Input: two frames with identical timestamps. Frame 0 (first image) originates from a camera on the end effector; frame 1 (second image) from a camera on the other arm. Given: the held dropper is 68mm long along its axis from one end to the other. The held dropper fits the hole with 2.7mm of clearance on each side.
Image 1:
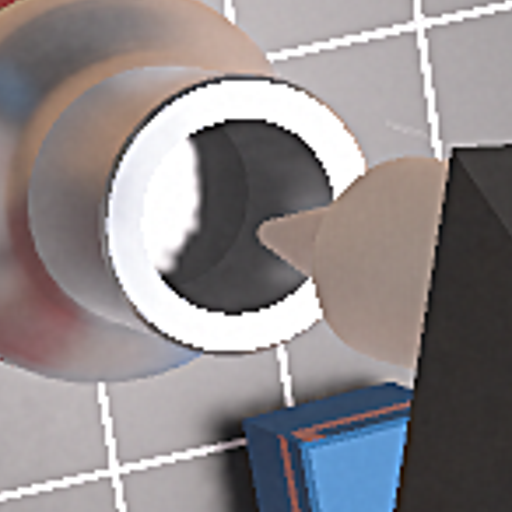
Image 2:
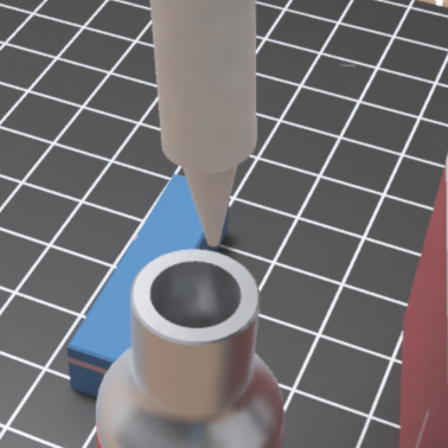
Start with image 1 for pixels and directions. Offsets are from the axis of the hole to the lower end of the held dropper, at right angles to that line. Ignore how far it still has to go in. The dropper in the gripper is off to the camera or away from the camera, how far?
To the camera, 2.5 mm.

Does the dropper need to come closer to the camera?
No.

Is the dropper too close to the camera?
Yes.

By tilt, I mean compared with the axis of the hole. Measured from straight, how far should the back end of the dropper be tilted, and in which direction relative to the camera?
5°, toward the camera

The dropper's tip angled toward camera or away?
toward

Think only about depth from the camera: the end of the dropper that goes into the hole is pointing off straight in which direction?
Toward the camera
